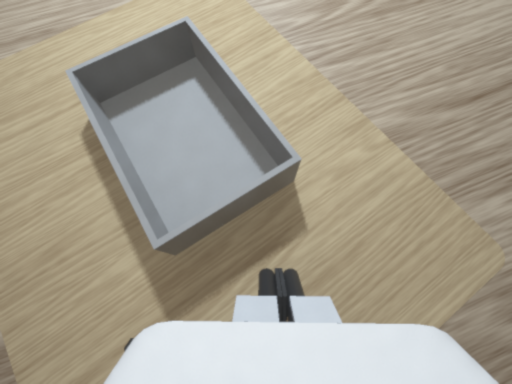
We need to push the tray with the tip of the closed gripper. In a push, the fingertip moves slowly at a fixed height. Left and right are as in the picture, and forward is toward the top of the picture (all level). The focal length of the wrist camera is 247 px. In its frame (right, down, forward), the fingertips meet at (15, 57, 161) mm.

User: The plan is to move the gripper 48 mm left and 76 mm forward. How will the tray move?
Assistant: It slides along with almost no turn.

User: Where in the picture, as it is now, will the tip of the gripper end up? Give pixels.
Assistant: (211, 172)

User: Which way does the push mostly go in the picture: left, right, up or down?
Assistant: up

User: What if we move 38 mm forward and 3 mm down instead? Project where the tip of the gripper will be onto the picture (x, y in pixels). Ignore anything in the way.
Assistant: (276, 223)
